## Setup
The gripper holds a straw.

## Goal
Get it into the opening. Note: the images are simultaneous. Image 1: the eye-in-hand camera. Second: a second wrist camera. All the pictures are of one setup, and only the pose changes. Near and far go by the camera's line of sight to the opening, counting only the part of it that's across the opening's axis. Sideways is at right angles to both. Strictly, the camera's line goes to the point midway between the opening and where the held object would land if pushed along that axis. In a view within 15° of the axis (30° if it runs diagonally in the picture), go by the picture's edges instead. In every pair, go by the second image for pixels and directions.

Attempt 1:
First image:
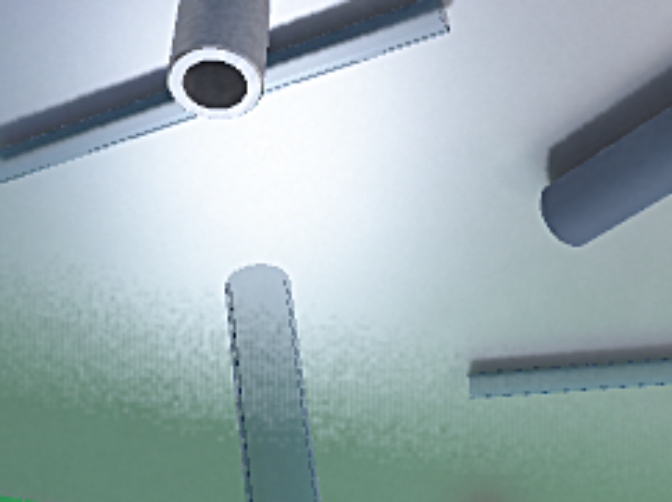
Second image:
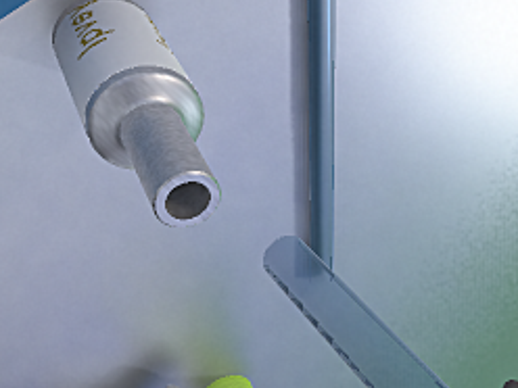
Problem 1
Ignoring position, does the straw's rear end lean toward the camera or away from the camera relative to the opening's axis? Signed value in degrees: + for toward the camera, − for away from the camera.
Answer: 6.3
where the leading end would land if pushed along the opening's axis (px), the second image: x=234, y=175

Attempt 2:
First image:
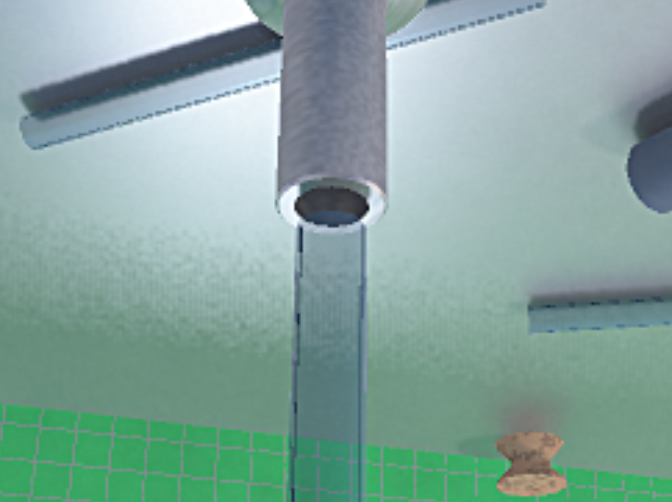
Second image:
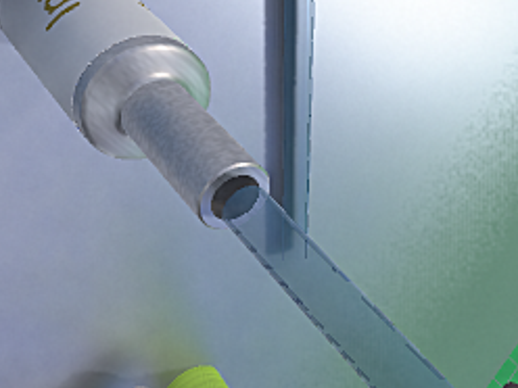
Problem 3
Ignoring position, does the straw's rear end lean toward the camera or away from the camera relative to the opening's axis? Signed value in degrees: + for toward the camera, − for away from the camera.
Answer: -0.1
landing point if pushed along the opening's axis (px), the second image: x=237, y=197

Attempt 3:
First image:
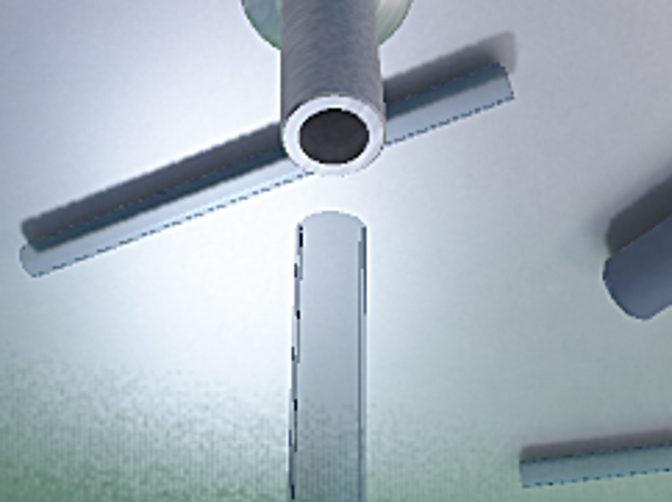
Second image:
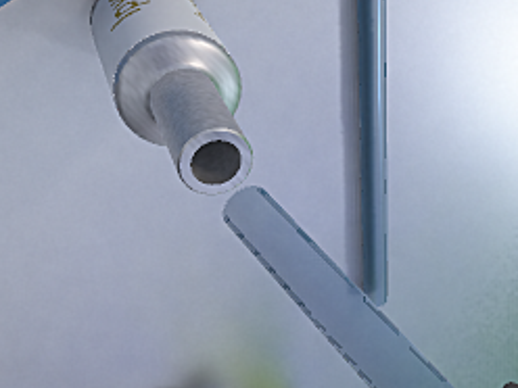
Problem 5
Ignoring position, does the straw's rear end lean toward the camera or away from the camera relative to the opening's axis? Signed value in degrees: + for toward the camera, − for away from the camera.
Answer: -13.0
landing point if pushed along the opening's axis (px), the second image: x=225, y=168

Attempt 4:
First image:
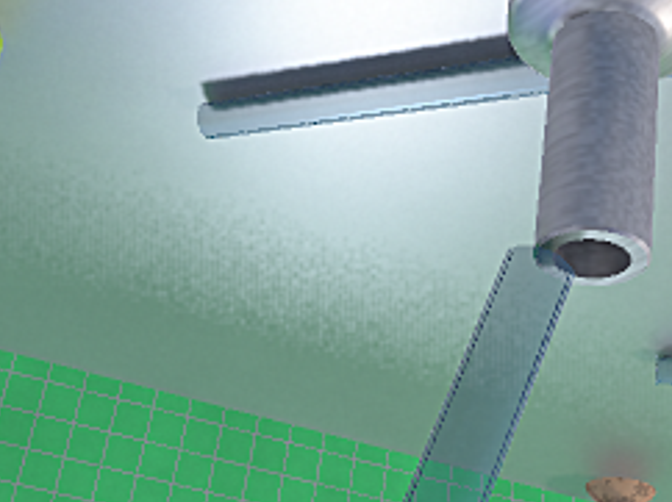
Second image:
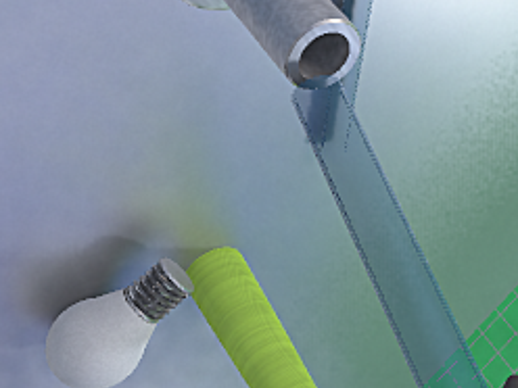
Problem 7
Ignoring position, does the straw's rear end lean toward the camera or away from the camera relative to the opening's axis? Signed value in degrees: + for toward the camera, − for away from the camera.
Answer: -7.1
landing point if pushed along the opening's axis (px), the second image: x=312, y=86

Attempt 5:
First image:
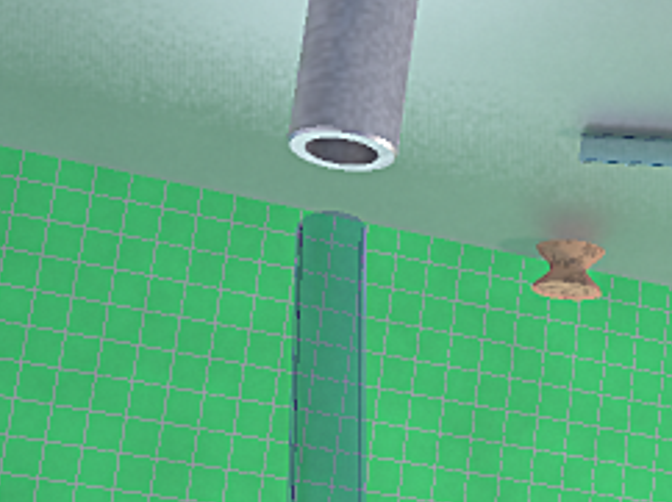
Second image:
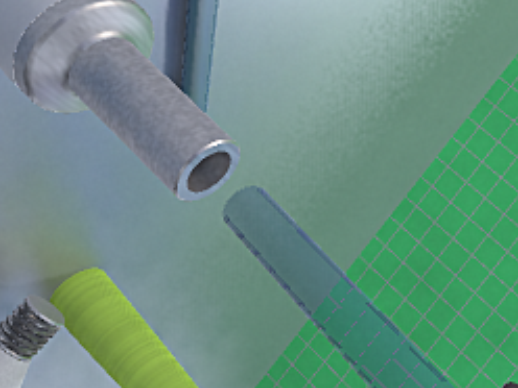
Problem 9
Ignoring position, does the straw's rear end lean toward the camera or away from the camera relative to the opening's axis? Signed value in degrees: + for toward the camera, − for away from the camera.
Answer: 16.0
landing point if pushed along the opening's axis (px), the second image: x=209, y=171

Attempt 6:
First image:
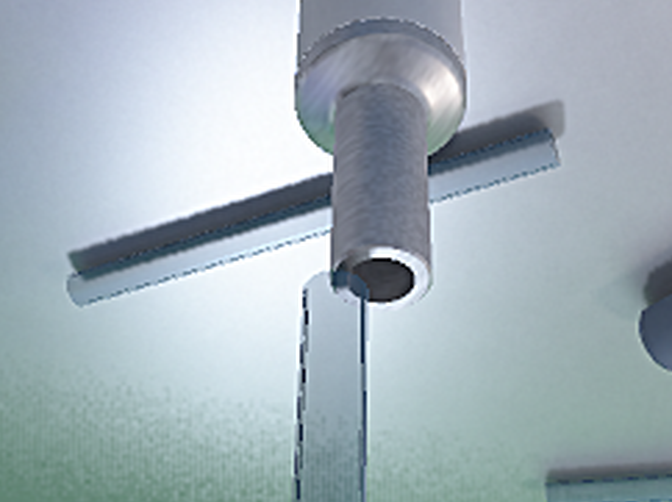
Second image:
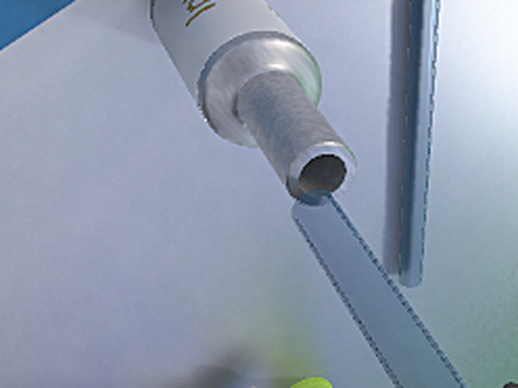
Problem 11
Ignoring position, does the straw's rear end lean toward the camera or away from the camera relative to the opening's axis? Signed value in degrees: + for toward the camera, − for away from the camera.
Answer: 0.0
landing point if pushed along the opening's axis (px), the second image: x=309, y=203
